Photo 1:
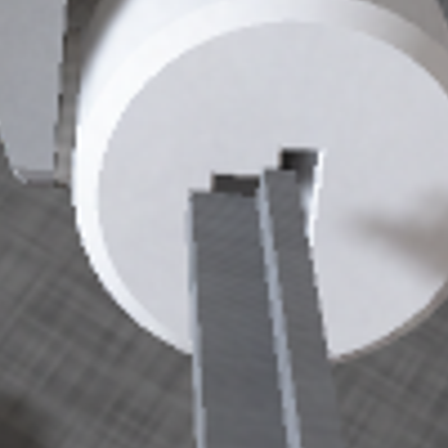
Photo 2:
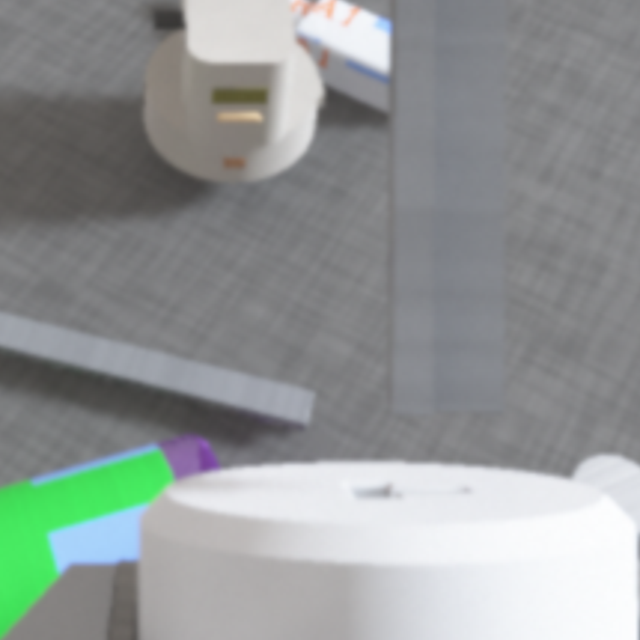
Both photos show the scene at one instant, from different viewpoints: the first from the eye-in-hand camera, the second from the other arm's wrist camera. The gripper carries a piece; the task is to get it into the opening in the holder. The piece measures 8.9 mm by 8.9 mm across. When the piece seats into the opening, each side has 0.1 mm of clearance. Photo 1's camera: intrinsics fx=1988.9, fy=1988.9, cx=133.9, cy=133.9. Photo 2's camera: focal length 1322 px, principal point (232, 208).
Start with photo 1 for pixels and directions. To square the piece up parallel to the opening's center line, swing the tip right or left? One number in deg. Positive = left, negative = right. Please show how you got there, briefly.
Tip at (238, 209)
30 mm back along its center line: (256, 382)
If it were straight, that would be at (261, 387)
The difference has a component of 4.4 px left
At about 13.46 px/mm, that's 4.4 / 13.46 = 0.3 mm
Its tail end leans asin(0.3 / 30) = 1° that way, so its tip points right
Final answer: 1
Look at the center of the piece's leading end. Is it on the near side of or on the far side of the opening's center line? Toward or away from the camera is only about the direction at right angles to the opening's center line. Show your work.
Photo 1: tip at (238, 209), opening at (263, 195)
Photo 2: tip at (445, 410), opening at (408, 489)
Let g be the gap along the axis, d the offset away from photo 1's camera, and s the offset to the right in photo 1
s ≈ -2.4 mm
In photo 1 it looks 0.9 mm out along the axis: 0.44 g + 0.9 d + 0.01 s = 0.9
In photo 2 it looks 6.2 mm out along the axis: 0.99 g + 0.13 d - 0.05 s = 6.2
Solving: g = 6.4 mm, d = -2.1 mm
Final answer: Near side
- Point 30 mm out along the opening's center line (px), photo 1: (290, 363)
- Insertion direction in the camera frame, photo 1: [-0.01, -0.41, 0.91]
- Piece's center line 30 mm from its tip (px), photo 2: (447, 39)
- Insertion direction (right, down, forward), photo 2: [0.00, 1.00, -0.07]
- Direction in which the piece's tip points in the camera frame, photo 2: [-0.01, 1.00, -0.06]
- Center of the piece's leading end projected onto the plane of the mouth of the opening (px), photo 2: (446, 491)
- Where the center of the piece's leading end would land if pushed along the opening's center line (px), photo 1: (234, 178)
